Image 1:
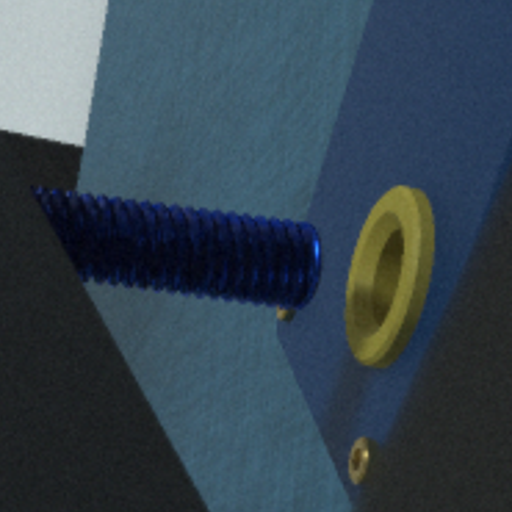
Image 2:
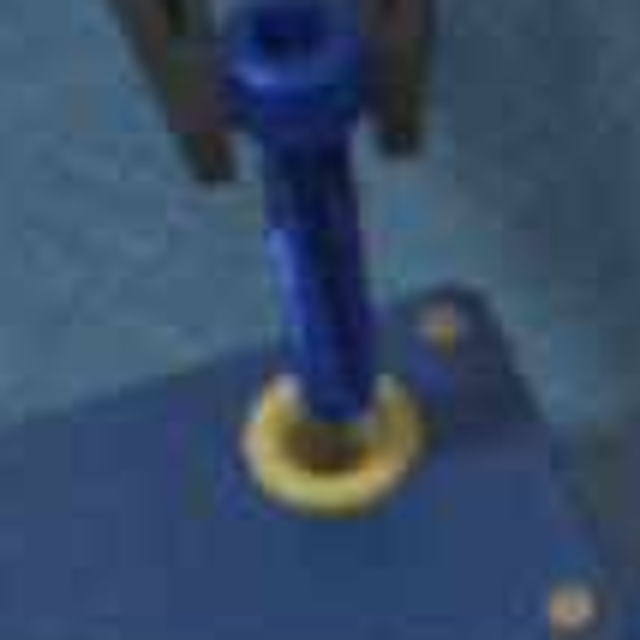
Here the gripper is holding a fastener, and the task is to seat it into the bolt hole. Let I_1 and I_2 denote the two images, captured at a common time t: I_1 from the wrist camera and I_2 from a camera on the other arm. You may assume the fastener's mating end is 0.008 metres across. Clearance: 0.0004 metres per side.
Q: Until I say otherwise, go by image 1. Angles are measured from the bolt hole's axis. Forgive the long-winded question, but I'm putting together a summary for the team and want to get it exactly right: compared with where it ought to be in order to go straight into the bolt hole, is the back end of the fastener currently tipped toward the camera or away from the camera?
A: Toward
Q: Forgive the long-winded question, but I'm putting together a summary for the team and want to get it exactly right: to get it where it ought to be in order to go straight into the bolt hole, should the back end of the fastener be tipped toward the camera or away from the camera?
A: Away
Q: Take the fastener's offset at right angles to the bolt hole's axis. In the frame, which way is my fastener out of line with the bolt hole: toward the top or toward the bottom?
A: bottom
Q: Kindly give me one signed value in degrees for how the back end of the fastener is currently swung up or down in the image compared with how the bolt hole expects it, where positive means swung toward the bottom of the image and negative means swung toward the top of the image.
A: +4.2°
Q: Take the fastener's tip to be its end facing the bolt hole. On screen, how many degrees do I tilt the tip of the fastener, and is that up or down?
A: 4.2°, down
